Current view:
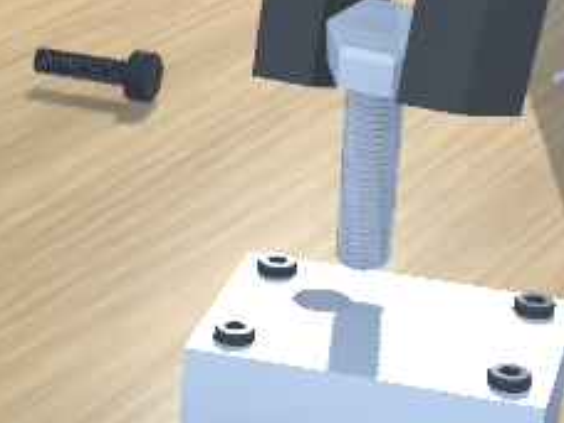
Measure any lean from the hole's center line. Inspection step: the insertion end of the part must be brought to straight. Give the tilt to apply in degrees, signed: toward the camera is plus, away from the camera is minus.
21.7°
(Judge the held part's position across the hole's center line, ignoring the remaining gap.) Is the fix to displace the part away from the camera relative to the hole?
No
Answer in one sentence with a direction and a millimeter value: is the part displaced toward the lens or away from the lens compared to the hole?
It is displaced 7.3 mm away from the lens.
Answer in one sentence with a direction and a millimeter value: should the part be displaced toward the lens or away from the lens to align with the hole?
It should be displaced 7.3 mm toward the lens.
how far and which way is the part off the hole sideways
5.1 mm right
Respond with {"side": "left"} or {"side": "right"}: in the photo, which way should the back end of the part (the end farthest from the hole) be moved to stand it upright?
{"side": "right"}
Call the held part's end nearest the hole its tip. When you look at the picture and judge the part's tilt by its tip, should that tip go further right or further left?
The tip should go further left.
